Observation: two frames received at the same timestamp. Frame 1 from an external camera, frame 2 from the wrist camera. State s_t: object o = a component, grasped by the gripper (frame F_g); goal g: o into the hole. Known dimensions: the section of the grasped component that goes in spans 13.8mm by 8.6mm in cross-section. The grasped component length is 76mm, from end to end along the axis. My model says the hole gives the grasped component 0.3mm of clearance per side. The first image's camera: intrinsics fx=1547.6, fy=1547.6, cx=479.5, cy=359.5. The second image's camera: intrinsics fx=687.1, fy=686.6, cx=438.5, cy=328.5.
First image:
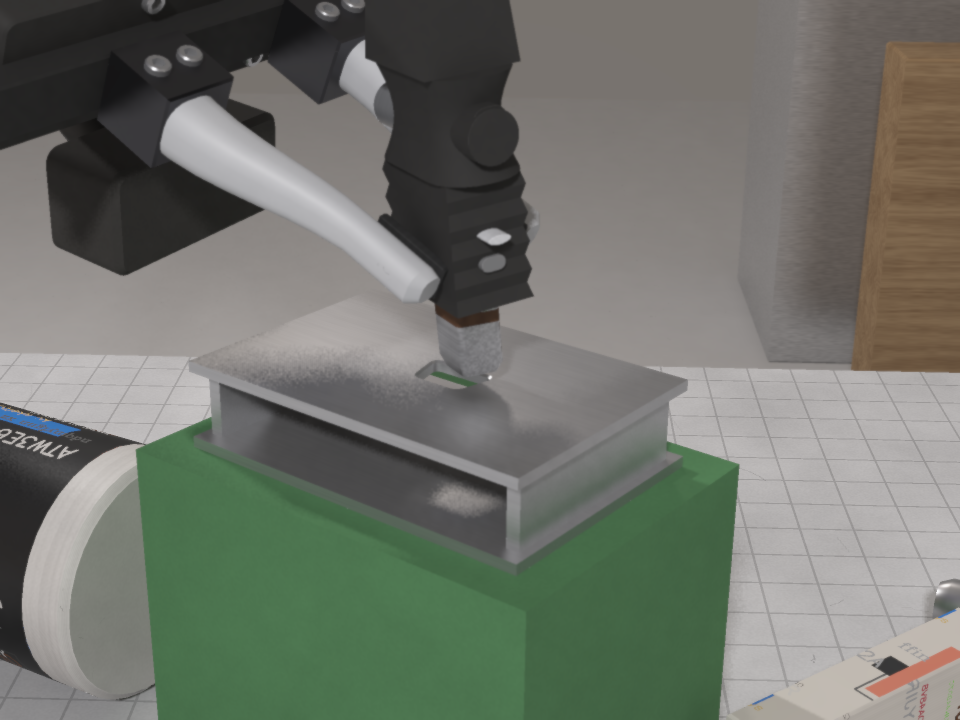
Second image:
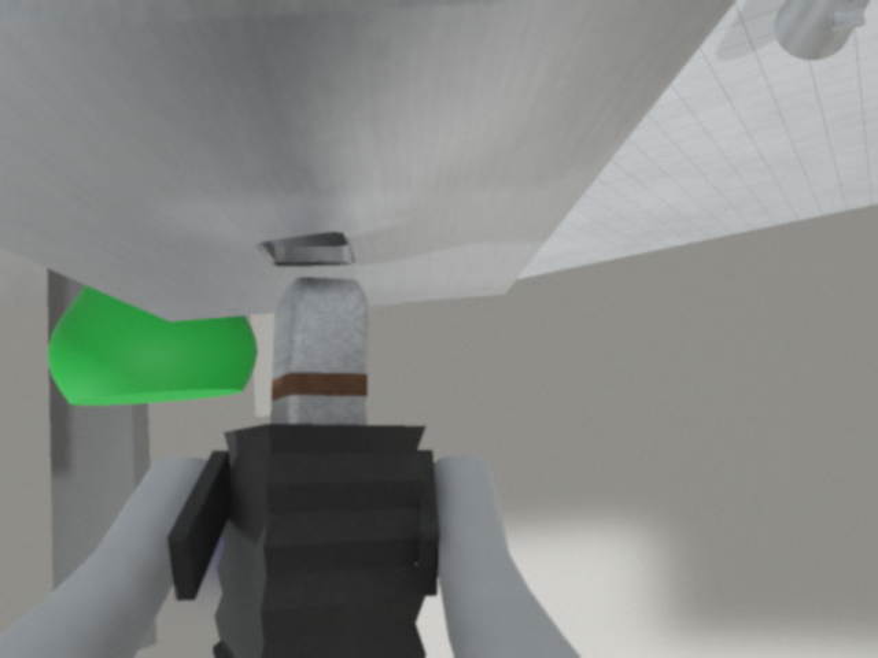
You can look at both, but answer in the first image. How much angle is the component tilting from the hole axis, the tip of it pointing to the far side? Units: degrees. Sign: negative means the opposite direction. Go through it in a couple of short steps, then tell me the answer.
Tip at (469, 365)
50 mm back along its center line: (447, 122)
If it were straight, that would be at (471, 118)
The difference has a component of 2.6 px to the near side
At about 1.27 px/mm, that's 2.6 / 1.27 = 2.0 mm
Its back end leans asin(2.0 / 50) = 2° that way, so its tip points to the far side
Answer: 2
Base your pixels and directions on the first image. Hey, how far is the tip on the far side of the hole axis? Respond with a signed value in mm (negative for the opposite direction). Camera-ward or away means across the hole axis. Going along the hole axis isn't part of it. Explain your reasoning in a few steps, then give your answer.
The first image: tip at (469, 365), hole at (450, 375)
The second image: tip at (318, 287), hole at (308, 252)
Let g be the gap along the axis, d the offset away from the first image's camera, and s the offset to the right in the first image
s ≈ 4.0 mm
In the first image it looks 1.9 mm out along the axis: 0.92 g + 0.39 d = 1.9
In the second image it looks 0.9 mm across the axis (right is positive): 0.7 d + 0.71 s = 0.9
Solving: g = 3.2 mm, d = -2.8 mm
Answer: -2.8
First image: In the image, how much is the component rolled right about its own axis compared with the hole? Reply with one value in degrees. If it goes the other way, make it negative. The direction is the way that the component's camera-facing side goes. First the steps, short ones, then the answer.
Across its tip, its midline runs from (454, 370) to (485, 361)
Matched to the hole, that would run from (459, 372) to (480, 359)
So it's rolled about 23° left
Answer: -23
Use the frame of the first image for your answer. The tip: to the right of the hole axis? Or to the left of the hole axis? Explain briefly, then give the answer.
Tip at (469, 365), hole at (450, 375)
Gap along the axis ≈ 3.2 mm
Pushed straight in, it lands at (469, 380)
Its miss has a component of 19.7 px right
Scale that way ≈ 4.99 px/mm
Offset = 19.7 / 4.99 = 3.9 mm
Answer: right
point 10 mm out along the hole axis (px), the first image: (450, 328)
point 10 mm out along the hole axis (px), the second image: (314, 338)
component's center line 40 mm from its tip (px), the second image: (308, 637)
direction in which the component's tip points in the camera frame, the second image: [-0.01, -0.98, 0.18]
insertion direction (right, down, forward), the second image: [-0.09, -0.99, 0.13]
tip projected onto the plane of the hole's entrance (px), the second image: (316, 261)
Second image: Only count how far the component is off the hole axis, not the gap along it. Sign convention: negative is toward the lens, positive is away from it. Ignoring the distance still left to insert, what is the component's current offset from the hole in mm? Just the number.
4.7
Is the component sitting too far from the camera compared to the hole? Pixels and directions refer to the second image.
Yes
